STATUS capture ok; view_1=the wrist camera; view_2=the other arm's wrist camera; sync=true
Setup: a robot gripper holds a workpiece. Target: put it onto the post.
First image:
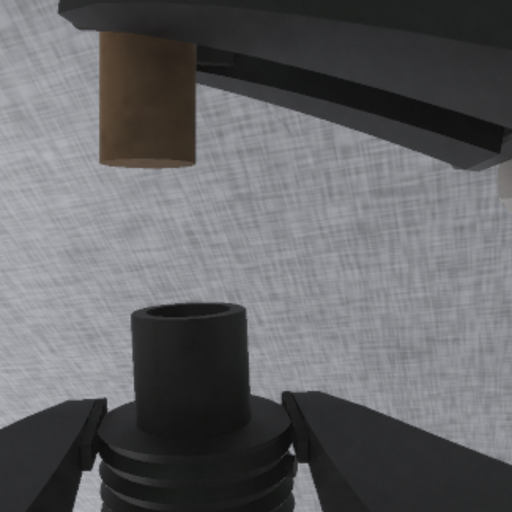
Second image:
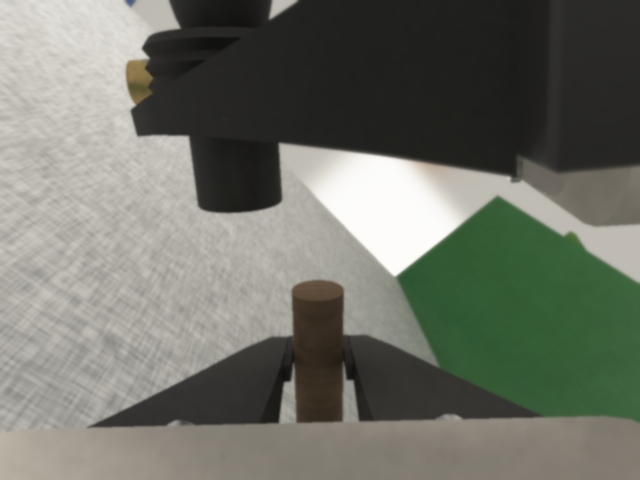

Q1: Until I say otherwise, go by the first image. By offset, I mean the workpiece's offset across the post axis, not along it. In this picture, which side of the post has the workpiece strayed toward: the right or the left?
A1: It has strayed toward the right.
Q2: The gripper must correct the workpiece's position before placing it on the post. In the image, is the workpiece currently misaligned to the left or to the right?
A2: To the right
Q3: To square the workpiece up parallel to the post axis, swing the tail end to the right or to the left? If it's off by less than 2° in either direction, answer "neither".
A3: left
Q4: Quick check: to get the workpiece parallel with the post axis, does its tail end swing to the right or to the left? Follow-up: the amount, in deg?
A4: left, 3.1°
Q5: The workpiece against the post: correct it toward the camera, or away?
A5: toward the camera
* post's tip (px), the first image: (147, 164)
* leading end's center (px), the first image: (188, 310)
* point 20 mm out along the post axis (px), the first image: (147, 303)
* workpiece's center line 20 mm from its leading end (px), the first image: (194, 424)
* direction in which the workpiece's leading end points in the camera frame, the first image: [-0.05, -1.00, -0.02]
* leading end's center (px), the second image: (241, 202)
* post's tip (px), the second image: (317, 289)
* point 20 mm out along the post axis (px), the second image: (316, 215)
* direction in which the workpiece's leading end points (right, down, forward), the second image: [0.03, 0.95, 0.32]
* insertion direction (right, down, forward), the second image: [0.01, 0.96, 0.27]
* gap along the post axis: 23.4 mm
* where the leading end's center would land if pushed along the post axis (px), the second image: (247, 292)
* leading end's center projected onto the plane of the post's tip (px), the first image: (189, 174)
